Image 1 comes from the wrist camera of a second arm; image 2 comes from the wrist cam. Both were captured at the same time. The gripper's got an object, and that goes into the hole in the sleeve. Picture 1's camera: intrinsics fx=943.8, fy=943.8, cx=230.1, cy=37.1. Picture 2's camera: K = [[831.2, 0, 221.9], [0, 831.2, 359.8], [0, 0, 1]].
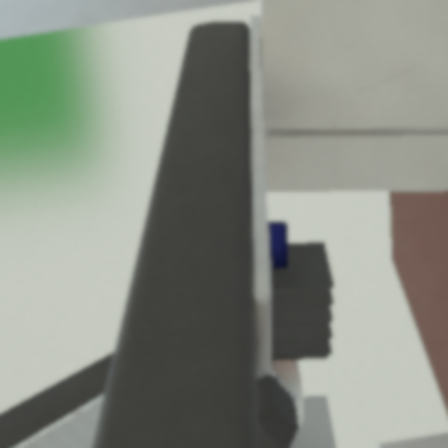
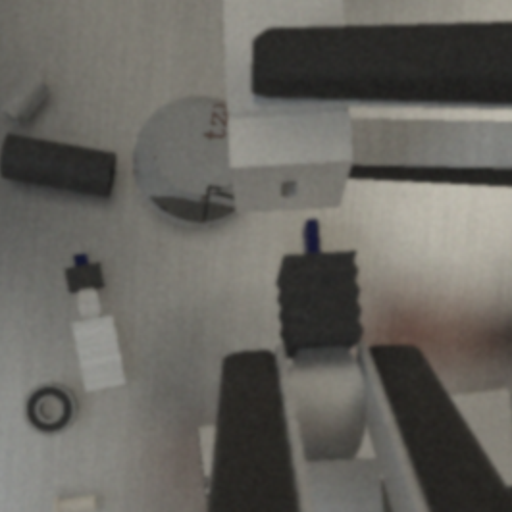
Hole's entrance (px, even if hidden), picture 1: [351, 153]
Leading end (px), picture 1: [261, 224]
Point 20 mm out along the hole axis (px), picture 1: [346, 300]
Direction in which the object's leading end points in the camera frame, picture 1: [-0.02, -0.92, -0.38]
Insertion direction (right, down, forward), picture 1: [-0.02, -0.92, -0.40]
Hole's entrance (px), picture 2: [289, 189]
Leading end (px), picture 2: [310, 225]
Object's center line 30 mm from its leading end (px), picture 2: [328, 469]
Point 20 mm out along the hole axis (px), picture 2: [296, 333]
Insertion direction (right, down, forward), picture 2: [-0.04, -0.99, 0.11]
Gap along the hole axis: 7.9 mm
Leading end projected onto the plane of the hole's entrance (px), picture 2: [306, 163]
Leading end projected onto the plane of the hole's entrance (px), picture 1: [260, 163]
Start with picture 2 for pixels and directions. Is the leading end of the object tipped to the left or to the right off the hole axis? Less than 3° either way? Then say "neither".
neither
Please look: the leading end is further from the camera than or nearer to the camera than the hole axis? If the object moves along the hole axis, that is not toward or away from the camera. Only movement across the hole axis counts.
Nearer
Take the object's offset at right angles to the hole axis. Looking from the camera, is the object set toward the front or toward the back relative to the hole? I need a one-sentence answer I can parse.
It is set toward the front.
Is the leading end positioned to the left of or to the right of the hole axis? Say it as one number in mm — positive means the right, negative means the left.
2.4
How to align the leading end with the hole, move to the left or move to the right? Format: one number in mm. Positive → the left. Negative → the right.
2.4
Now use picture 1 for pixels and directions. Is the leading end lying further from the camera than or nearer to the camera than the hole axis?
Nearer
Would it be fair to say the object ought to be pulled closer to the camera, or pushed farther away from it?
pushed
